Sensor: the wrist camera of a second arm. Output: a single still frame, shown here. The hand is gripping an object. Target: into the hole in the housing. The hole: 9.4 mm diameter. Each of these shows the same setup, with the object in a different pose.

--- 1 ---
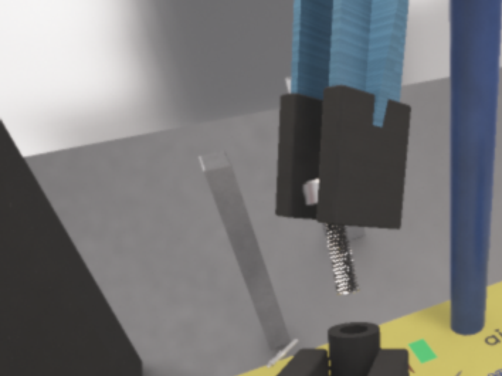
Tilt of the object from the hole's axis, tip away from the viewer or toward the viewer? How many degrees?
toward, 5 degrees

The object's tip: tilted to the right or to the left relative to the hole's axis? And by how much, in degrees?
right, 7 degrees
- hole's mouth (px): (353, 329)

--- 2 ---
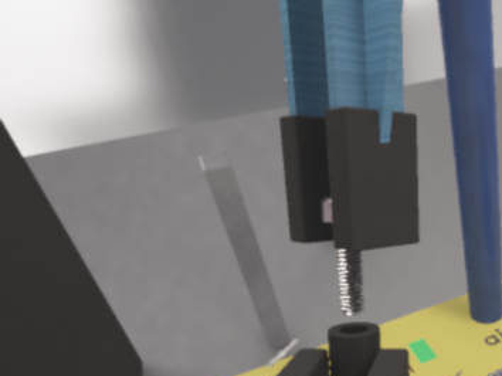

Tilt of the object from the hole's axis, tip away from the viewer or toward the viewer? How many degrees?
0 degrees

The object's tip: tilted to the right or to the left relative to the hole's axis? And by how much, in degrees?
0 degrees
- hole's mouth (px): (353, 329)

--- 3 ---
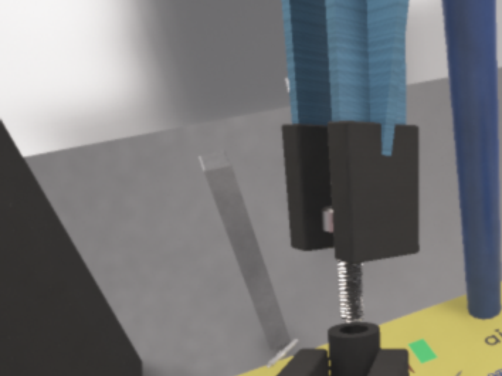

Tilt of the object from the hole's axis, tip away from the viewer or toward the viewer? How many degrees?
away, 2 degrees

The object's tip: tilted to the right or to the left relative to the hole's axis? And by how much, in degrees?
left, 1 degree
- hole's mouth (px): (353, 329)

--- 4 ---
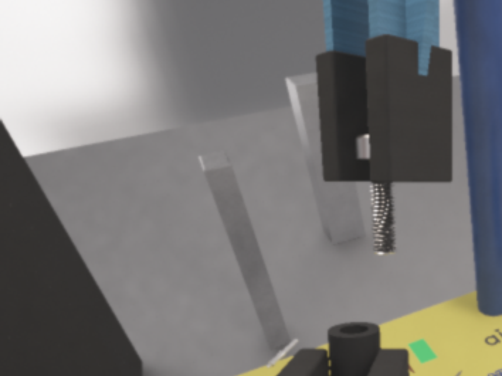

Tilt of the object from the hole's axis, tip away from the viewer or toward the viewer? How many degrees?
0 degrees

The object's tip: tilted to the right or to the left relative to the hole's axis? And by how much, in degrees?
0 degrees
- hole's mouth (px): (353, 329)

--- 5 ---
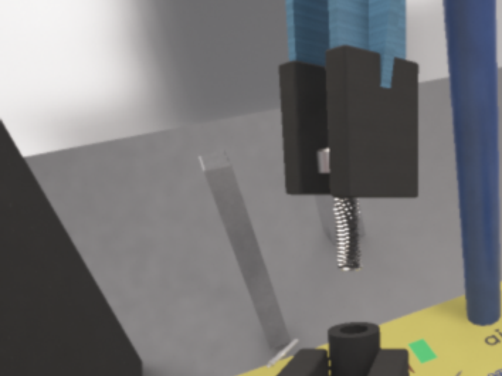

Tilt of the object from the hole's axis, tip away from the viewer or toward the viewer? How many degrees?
0 degrees

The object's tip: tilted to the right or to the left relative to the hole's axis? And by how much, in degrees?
0 degrees
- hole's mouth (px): (353, 329)

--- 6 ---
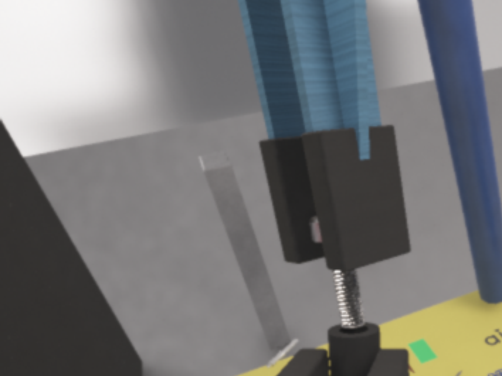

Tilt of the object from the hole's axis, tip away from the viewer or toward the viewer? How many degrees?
away, 2 degrees

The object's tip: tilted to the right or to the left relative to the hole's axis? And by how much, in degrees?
right, 6 degrees
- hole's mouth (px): (353, 329)

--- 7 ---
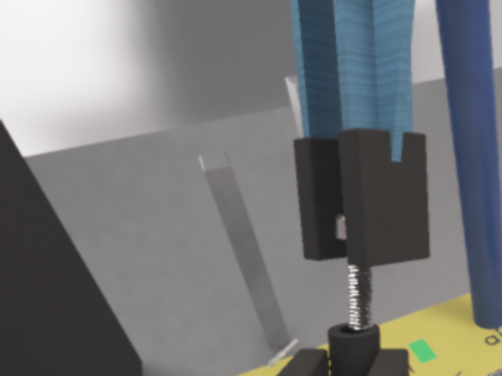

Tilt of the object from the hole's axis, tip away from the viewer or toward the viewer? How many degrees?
toward, 1 degree

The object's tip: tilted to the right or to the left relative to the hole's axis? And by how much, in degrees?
left, 2 degrees
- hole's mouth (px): (353, 329)

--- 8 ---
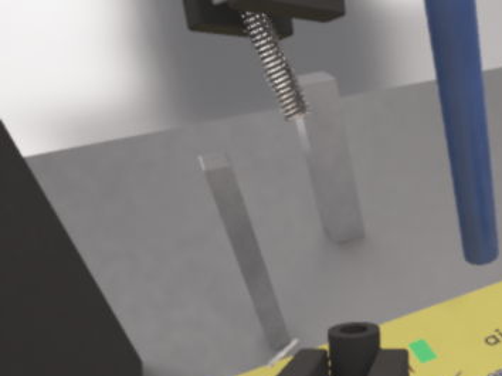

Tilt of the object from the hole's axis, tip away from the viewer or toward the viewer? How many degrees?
away, 16 degrees

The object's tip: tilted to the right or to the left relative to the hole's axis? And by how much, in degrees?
right, 20 degrees
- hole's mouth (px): (353, 329)
